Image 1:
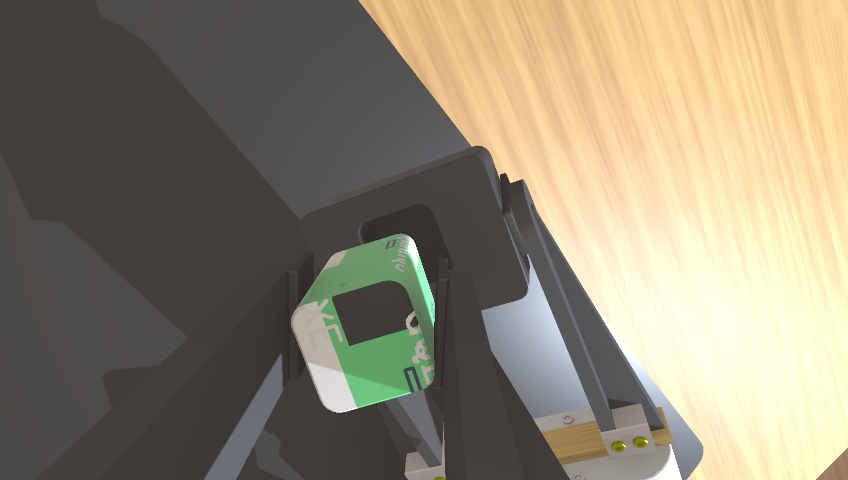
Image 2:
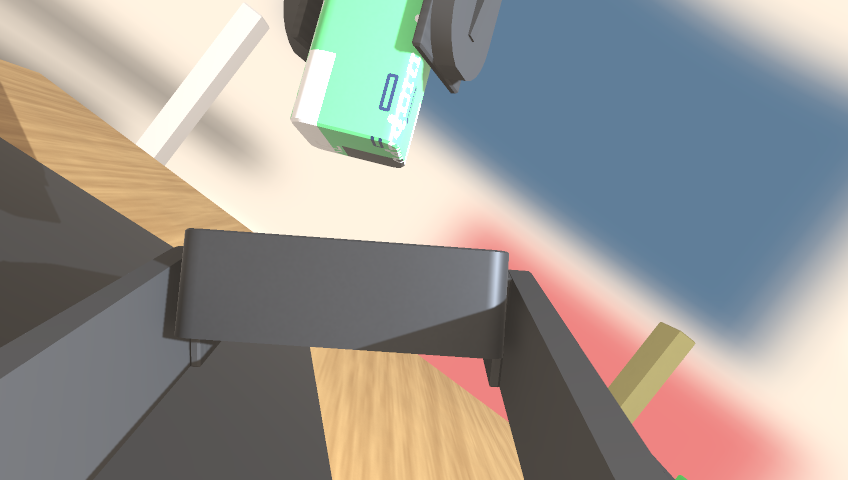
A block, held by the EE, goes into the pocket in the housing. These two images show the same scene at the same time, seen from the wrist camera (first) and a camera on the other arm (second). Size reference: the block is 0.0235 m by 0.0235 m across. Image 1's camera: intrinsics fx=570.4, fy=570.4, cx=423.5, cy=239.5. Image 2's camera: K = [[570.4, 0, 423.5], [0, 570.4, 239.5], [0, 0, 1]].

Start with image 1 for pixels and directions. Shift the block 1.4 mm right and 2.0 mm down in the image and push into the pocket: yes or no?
No. That move goes the wrong way. Tilt the block's back end 9.6 degrees left and 4.3 degrees down in the image, pivoting on its tip. Turn it 3.5 degrees counterclockwise, as seen from its back end. Move the block 1.4 mm right and 2.0 mm up in the image. Then slide it straight in.
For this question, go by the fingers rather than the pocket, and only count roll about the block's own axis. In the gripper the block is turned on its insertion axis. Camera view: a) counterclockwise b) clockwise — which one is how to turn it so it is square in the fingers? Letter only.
b
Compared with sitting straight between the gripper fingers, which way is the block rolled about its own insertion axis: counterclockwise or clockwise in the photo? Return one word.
counterclockwise
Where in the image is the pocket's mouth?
[405, 250]
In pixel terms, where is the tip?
[381, 284]
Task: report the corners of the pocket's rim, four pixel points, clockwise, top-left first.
[353, 226], [428, 200], [457, 275], [384, 298]
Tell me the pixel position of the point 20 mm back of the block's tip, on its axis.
[374, 311]
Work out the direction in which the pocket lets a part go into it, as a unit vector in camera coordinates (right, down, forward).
[0.18, -0.30, 0.94]
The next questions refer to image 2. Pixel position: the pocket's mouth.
[352, 246]
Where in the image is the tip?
[350, 146]
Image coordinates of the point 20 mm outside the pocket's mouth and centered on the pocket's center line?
[359, 157]
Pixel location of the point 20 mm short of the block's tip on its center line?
[373, 61]
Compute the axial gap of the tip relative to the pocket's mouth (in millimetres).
21.9
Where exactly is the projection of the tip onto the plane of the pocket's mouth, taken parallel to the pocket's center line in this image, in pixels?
[342, 245]
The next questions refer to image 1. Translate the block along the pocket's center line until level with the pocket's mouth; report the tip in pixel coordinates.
[400, 257]
